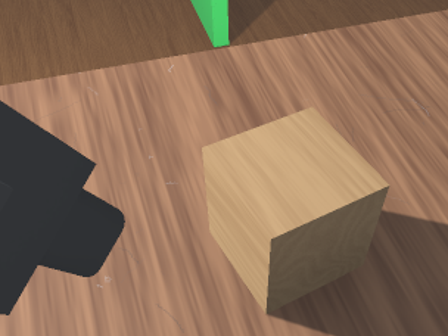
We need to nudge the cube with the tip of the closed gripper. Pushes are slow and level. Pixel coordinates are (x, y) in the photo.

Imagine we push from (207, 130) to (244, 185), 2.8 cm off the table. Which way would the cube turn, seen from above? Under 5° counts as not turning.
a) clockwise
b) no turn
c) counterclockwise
c
